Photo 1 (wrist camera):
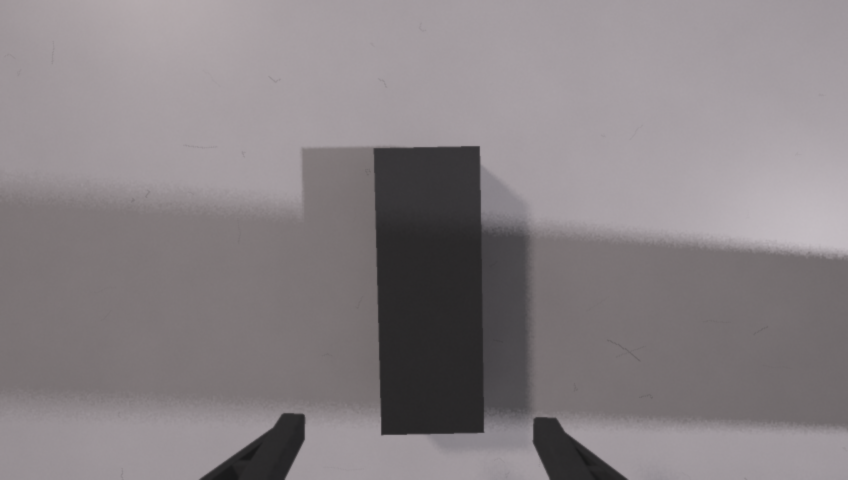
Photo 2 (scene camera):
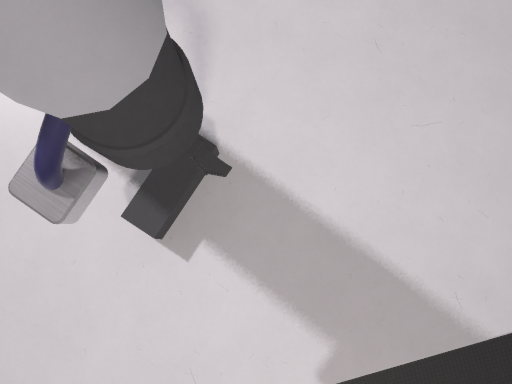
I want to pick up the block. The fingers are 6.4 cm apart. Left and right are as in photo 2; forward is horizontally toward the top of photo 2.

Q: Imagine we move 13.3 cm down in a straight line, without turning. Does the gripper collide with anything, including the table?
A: Yes
